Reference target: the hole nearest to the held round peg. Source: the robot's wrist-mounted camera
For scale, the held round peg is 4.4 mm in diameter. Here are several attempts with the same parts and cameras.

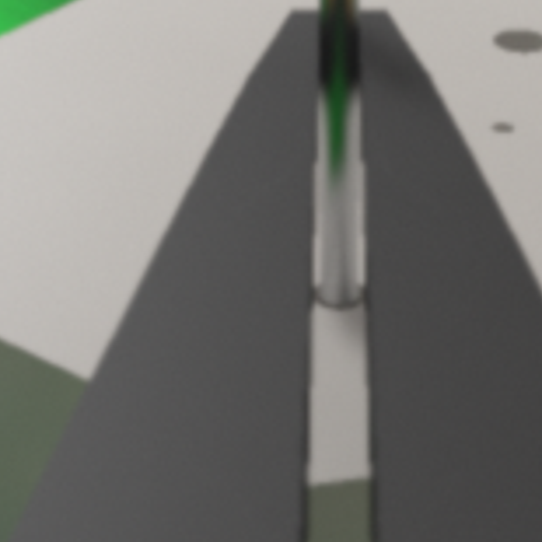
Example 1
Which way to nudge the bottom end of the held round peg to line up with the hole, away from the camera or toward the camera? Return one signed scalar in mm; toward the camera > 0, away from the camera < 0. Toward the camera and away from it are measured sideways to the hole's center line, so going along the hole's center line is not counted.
0.0

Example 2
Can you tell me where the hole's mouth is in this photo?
(339, 294)

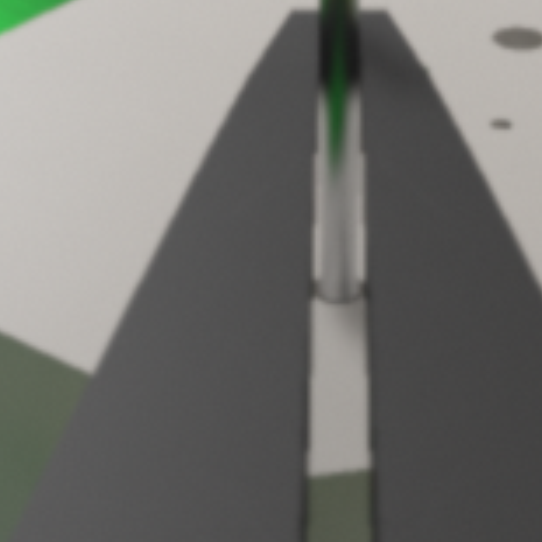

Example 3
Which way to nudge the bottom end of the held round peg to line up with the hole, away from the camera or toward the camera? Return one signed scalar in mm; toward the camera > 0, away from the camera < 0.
-0.5

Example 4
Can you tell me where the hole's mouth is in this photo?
(338, 288)
